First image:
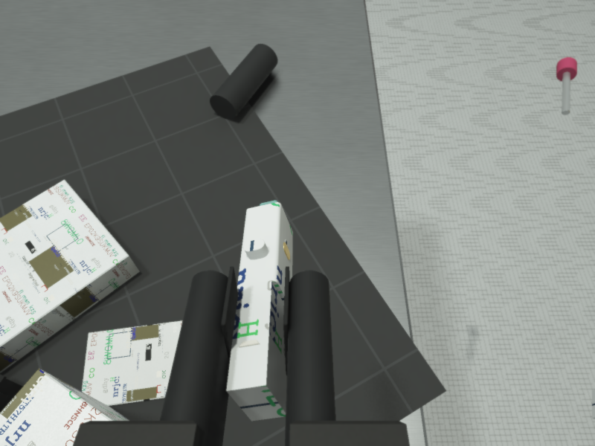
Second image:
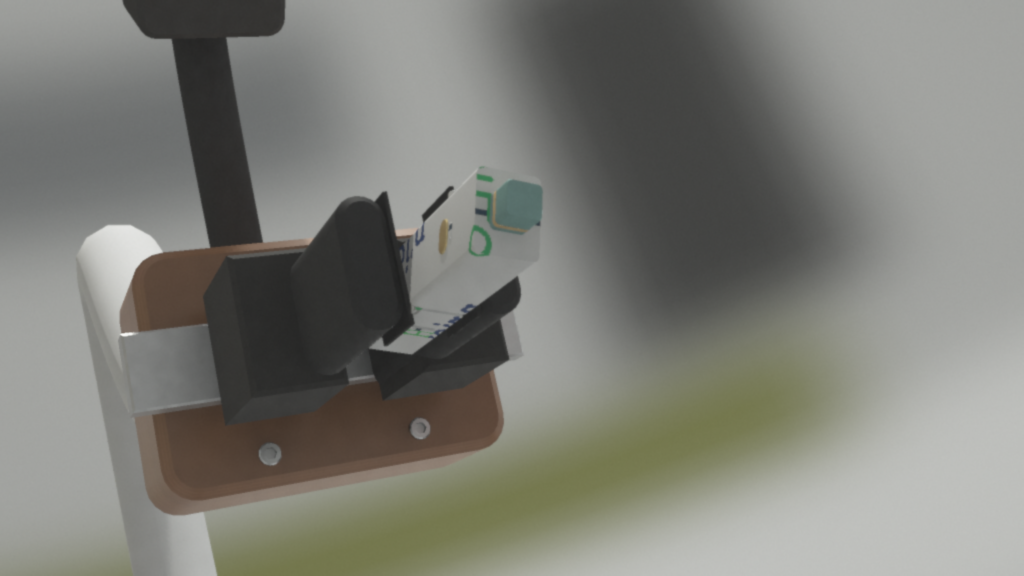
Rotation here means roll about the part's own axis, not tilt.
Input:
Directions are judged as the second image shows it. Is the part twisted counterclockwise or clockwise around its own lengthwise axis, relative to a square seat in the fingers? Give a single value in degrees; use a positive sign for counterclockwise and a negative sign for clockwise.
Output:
-15.6
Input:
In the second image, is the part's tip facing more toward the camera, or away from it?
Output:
Toward
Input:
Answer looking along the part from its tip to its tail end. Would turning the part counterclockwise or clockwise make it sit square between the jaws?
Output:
Counterclockwise
